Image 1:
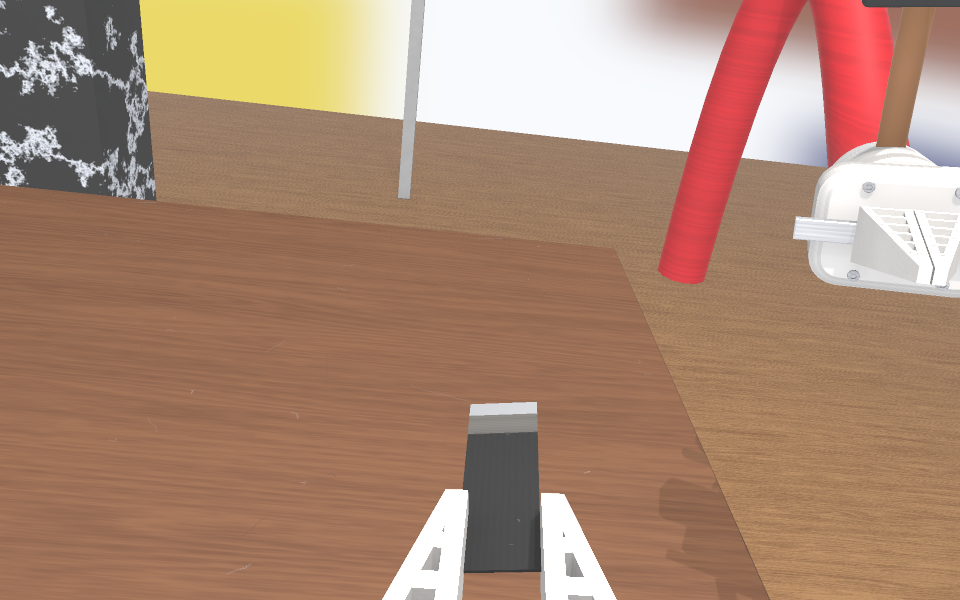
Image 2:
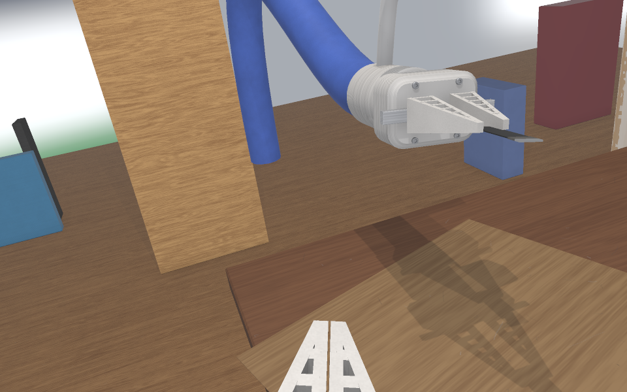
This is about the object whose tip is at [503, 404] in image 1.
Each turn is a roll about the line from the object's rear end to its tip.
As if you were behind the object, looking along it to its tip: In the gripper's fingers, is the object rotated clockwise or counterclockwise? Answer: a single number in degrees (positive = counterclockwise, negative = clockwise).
5
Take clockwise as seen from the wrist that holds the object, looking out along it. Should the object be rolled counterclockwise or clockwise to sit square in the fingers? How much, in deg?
5 degrees clockwise
